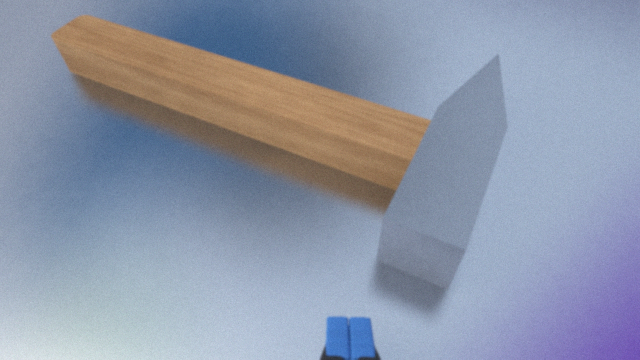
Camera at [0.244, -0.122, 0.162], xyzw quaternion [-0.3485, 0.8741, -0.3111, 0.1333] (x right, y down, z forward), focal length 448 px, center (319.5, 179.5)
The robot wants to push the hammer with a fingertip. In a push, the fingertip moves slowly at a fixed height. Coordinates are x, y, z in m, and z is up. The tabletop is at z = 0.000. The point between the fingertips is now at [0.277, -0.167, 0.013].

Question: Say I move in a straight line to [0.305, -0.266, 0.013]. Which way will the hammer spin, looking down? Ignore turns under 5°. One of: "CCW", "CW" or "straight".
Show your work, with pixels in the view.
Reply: The push goes from [348, 337] to [446, 140].
In the view, it goes mostly up.
The center of mass is at [422, 159].
The push's line passes right of the center of mass.
Pushing up, right of the center of mass, turns it counterclockwise.
Answer: CCW

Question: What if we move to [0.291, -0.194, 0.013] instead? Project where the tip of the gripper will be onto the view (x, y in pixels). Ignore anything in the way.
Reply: [367, 258]
